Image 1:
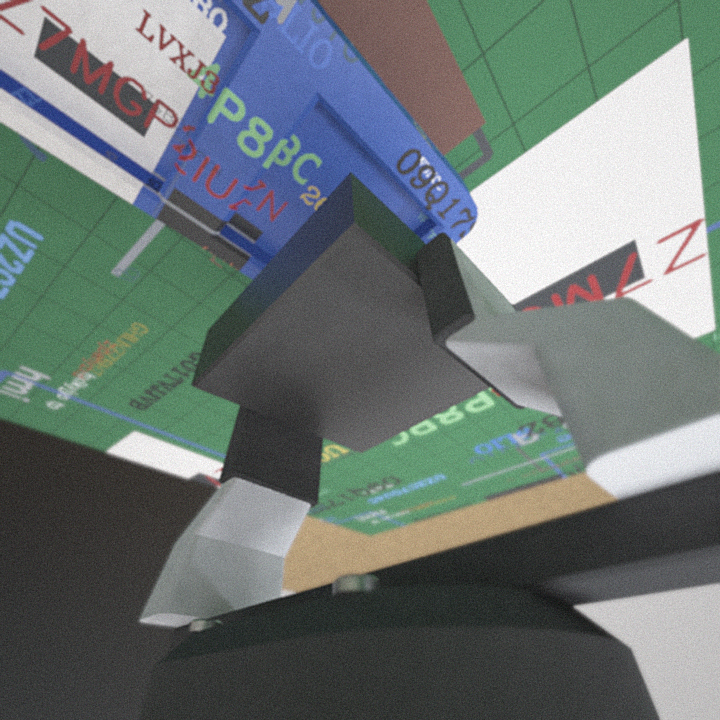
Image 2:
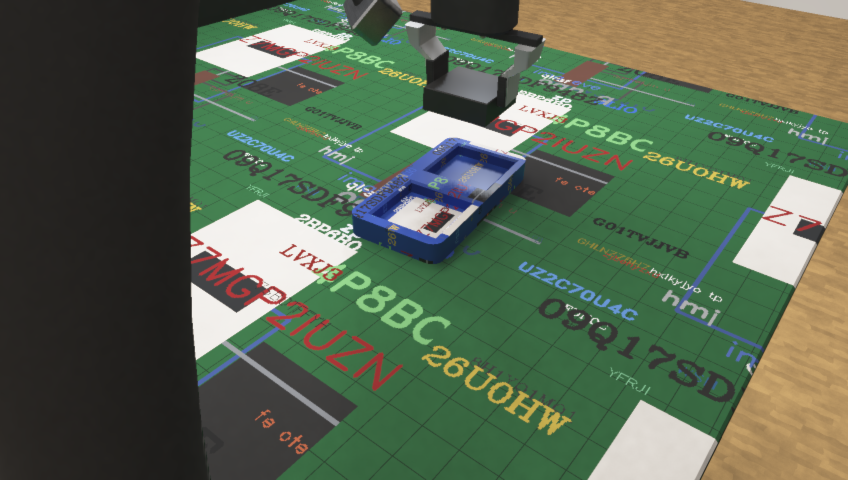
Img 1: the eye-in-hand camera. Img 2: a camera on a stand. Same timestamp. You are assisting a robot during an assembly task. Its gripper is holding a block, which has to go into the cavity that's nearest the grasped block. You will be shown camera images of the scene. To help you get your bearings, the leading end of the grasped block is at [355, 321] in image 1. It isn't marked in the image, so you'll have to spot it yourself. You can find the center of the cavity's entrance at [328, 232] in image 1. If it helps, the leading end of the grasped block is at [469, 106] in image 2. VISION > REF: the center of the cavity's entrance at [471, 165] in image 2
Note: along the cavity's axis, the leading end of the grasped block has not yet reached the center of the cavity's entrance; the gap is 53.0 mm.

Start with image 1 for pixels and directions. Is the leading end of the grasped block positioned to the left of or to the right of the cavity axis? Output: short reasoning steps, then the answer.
Leading end at [355, 321], cavity at [328, 232]
Gap along the axis ≈ 53.0 mm
Pushed straight in, it lands at [349, 226]
Its miss has a component of 20.4 px right
Scale that way ≈ 2.62 px/mm
Offset = 20.4 / 2.62 = 7.8 mm
Answer: Right
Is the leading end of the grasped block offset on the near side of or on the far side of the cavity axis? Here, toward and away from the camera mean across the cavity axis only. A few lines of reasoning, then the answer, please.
Image 1: leading end at [355, 321], cavity at [328, 232]
Image 2: leading end at [469, 106], cavity at [471, 165]
Let g be the gap along the axis, d the offset away from image 1's camera, and s the offset to the right in image 1
s ≈ 7.8 mm
In image 1 it looks 23.9 mm out along the axis: 0.5 g + 0.87 d - 0.05 s = 23.9
In image 2 it looks 49.7 mm out along the axis: 0.88 g + 0.14 d + 0.46 s = 49.7
Solving: g = 52.8 mm, d = -2.4 mm
Answer: Near side
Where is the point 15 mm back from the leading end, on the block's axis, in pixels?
[358, 361]
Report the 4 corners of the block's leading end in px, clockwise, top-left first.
[350, 175], [497, 314], [358, 400], [212, 327]
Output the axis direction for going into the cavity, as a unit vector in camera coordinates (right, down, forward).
[-0.06, -0.75, 0.66]
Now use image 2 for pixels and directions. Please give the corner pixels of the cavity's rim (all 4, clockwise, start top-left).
[425, 169], [458, 143], [515, 160], [485, 189]
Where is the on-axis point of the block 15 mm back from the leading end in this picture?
[471, 90]
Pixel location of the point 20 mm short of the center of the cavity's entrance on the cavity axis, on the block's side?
[472, 145]
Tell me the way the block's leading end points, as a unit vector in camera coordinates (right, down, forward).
[-0.04, 0.81, 0.59]
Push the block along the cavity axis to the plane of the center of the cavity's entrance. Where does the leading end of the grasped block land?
[466, 161]
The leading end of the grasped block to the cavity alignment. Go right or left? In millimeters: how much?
Right, 4.5 mm
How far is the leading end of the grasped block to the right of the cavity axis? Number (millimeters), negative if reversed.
-4.5
